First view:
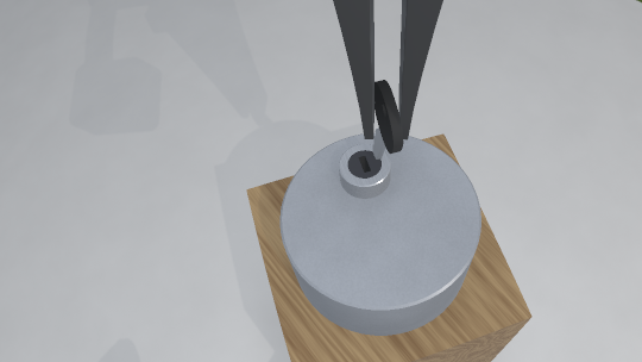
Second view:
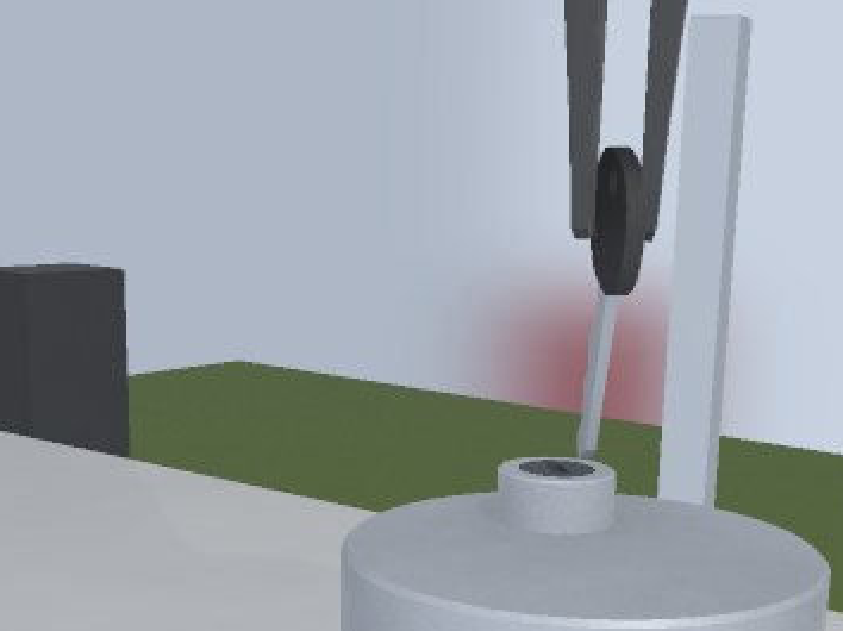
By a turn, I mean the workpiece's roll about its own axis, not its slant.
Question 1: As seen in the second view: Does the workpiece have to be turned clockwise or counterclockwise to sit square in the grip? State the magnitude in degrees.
Clockwise, 16.3°
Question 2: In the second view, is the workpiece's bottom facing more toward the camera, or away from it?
Away
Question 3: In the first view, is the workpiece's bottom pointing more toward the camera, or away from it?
Away
